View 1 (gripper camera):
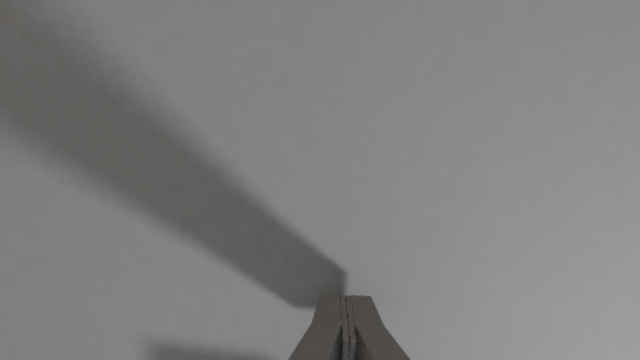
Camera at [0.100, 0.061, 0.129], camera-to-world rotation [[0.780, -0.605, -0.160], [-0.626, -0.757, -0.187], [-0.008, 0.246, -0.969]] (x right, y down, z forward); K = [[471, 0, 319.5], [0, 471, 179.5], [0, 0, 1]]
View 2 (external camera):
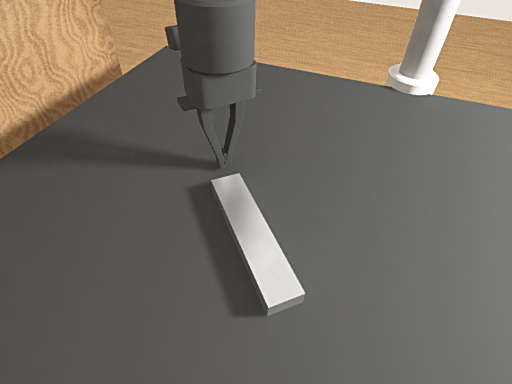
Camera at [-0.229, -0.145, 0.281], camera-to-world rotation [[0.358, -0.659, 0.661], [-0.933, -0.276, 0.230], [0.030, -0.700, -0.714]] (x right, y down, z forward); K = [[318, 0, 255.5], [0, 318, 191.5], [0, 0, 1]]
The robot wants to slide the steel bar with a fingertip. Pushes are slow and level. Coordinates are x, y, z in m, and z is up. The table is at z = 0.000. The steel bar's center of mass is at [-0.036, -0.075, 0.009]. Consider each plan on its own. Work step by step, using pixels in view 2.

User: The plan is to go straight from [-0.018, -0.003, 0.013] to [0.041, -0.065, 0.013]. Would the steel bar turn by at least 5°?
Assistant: Center of mass: [251, 233]
Path: [198, 200] to [267, 182]
Looking along the push, its line passes 0.062 m left of the center of mass.
Pushing on the left turns it clockwise.
Answer: Yes

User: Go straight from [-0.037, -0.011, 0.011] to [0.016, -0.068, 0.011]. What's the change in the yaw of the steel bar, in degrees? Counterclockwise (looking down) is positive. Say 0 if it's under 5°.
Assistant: Center of mass: [251, 233]
Path: [196, 215] to [261, 197]
Looking along the push, its line passes 0.043 m left of the center of mass.
Pushing on the left turns it clockwise.
Answer: -34
